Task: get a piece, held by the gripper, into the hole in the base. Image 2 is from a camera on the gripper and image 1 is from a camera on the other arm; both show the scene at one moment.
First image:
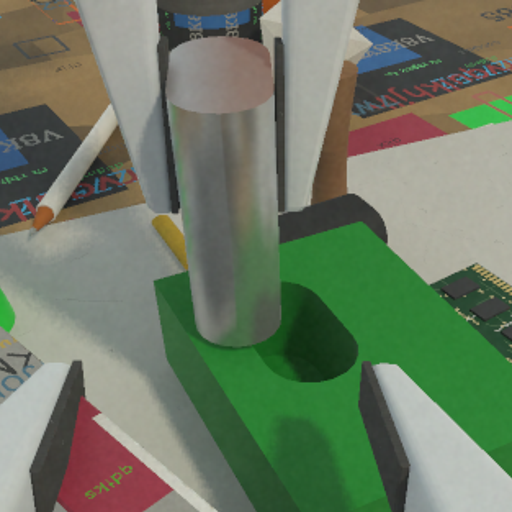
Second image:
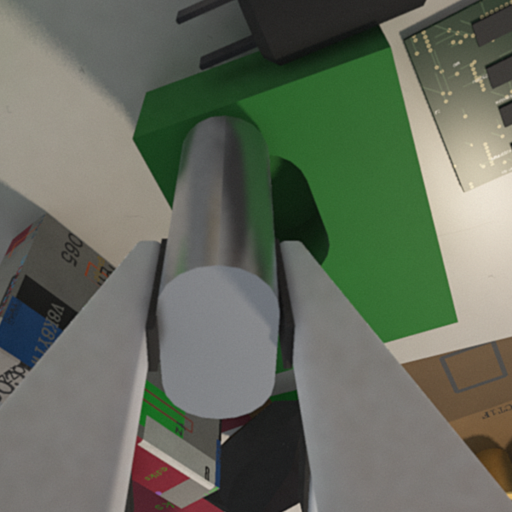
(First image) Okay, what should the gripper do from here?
Turn the piece 23 degrees anticlockwise, as seen from its rear end. Move the piece 14 mm to the right and 12 mm nearer to the camera. Then push it straight in.
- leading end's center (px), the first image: [237, 297]
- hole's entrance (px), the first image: [293, 328]
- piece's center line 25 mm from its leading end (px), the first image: [231, 216]
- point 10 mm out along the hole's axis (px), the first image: [292, 298]
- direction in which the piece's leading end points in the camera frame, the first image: [-0.01, 0.71, 0.70]
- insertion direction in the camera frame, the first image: [-0.01, 0.71, 0.70]
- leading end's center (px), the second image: [225, 188]
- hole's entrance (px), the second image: [276, 222]
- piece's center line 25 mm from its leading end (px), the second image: [223, 242]
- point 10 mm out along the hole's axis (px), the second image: [277, 242]
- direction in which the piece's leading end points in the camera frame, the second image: [-0.07, -0.62, 0.78]
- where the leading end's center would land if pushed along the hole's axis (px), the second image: [225, 184]
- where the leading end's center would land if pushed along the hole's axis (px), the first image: [238, 303]
